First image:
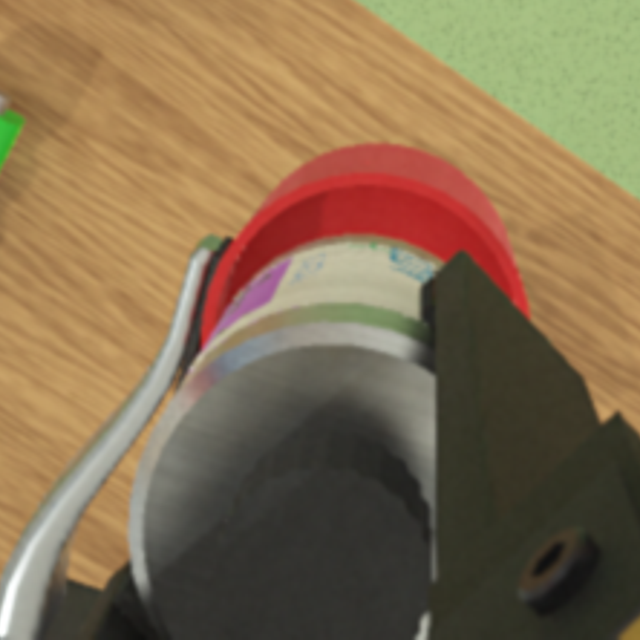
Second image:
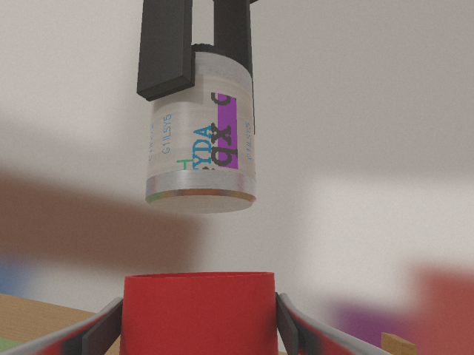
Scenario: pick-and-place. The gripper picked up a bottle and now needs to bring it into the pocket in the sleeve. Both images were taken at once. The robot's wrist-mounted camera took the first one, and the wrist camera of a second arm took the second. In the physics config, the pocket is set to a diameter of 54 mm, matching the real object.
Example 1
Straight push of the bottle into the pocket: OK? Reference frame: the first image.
Yes. It's lined up and straight, so guide it straight in.
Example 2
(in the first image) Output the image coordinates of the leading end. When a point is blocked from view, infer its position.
[358, 383]
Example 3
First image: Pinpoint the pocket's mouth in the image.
[366, 338]
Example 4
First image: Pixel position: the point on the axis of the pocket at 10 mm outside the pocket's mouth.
[363, 353]
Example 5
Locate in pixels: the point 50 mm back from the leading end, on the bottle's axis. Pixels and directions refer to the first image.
[336, 499]
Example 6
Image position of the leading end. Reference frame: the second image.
[202, 205]
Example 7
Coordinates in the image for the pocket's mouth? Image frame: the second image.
[201, 274]
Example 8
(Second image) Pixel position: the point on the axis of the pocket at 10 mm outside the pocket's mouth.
[201, 248]
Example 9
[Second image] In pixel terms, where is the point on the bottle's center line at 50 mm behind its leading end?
[202, 101]
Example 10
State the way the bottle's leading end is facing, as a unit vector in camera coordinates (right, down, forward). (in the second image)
[0.02, 0.96, -0.27]
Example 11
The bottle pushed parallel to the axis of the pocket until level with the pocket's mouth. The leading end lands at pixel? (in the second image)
[201, 274]
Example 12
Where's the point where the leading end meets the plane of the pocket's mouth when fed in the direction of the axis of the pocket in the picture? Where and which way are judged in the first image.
[366, 338]
